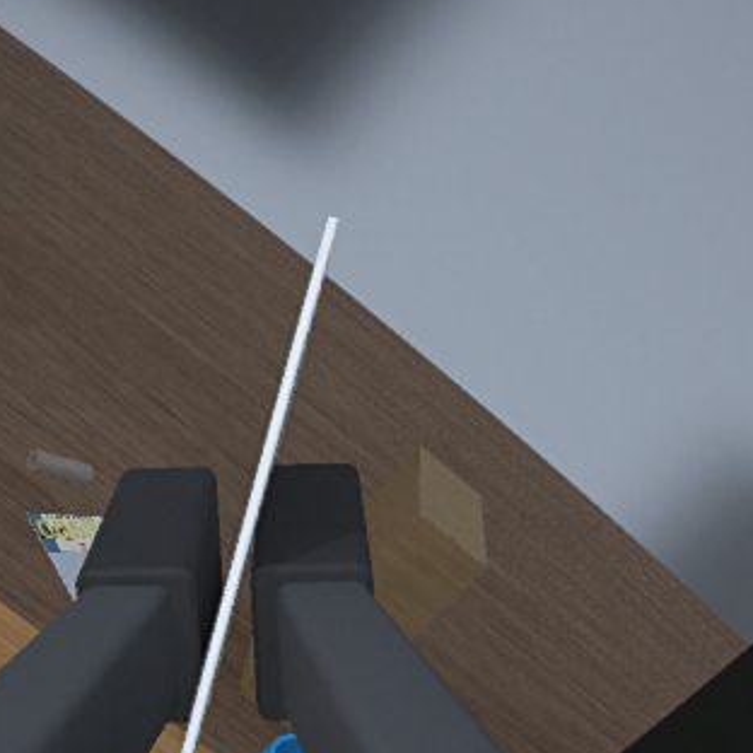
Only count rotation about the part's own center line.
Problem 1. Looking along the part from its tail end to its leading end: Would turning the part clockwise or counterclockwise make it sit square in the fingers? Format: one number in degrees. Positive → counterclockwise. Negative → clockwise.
17
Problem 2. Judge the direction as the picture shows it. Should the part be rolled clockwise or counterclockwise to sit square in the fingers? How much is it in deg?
counterclockwise, 17°
